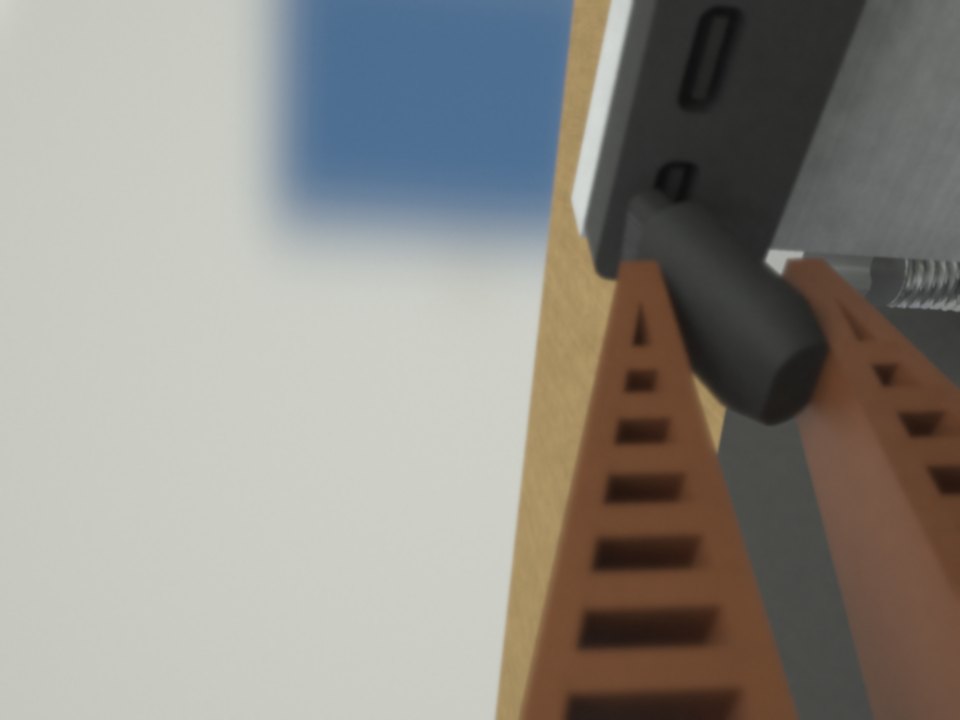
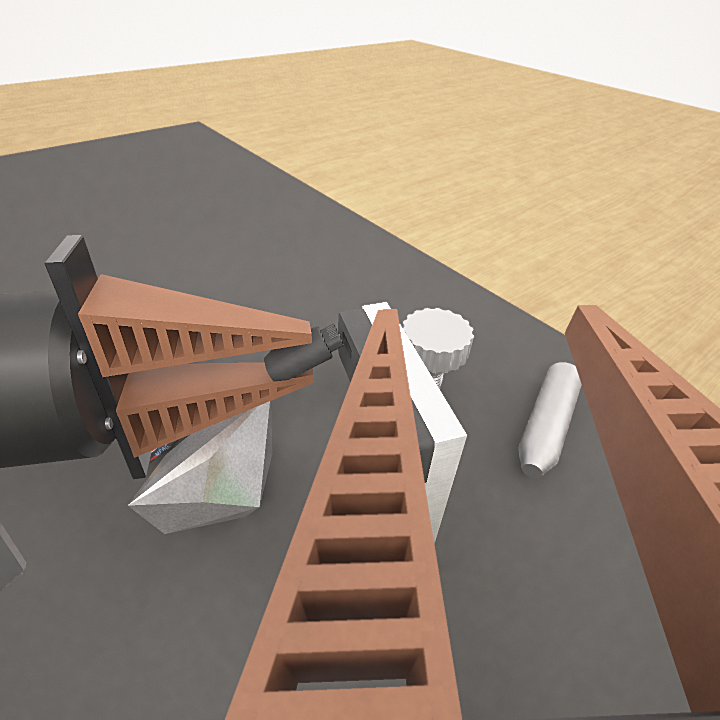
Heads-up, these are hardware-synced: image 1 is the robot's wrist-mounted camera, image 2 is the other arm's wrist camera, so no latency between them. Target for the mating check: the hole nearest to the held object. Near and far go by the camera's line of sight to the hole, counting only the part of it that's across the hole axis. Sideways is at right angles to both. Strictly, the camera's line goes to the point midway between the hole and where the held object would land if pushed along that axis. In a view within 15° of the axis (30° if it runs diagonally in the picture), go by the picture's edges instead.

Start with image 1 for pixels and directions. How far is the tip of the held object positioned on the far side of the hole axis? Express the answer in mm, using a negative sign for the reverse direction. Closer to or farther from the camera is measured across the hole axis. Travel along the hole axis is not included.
0.3
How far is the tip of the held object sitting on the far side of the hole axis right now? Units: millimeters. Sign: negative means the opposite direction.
0.3
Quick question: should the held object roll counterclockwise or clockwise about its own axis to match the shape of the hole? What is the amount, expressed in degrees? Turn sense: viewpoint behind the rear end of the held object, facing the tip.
clockwise, 6 degrees
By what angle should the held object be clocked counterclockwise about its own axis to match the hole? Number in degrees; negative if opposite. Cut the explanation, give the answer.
-6
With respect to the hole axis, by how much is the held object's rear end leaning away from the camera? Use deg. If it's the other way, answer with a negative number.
11
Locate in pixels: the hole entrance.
[669, 205]
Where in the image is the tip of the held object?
[639, 230]
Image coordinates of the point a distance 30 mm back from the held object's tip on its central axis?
[771, 362]
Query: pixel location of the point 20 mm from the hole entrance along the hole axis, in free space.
[702, 289]
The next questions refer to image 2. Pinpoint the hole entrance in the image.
[346, 344]
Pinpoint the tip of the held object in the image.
[338, 334]
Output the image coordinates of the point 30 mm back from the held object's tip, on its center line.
[278, 365]
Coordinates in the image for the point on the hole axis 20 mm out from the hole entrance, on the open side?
[302, 352]
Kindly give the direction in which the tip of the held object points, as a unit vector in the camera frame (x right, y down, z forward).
[0.89, -0.45, -0.01]
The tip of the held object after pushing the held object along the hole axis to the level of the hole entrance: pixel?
[345, 333]
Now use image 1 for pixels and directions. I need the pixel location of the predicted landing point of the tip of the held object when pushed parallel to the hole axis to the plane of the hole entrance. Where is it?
[636, 219]
